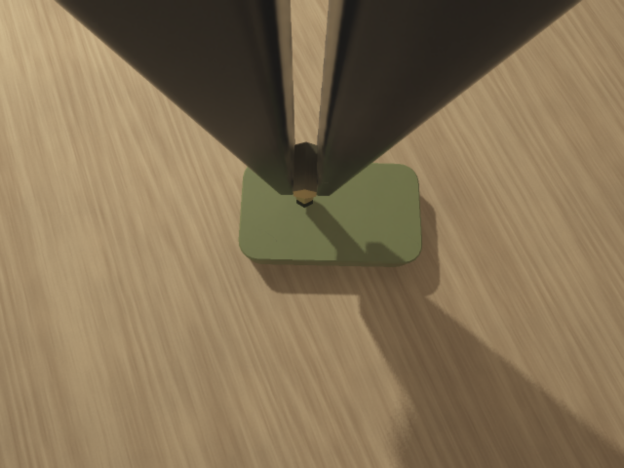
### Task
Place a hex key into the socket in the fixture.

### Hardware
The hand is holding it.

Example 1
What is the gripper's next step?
It's lined up and straight, so slide it straight in.
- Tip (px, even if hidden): (304, 195)
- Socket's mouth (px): (304, 198)
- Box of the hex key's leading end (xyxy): [297, 187, 312, 202]
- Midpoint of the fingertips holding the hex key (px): (305, 175)
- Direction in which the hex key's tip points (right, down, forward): [-0.03, 0.22, 0.98]
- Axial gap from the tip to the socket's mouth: 5.3 mm
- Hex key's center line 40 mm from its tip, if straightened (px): (305, 157)
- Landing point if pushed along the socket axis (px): (304, 198)
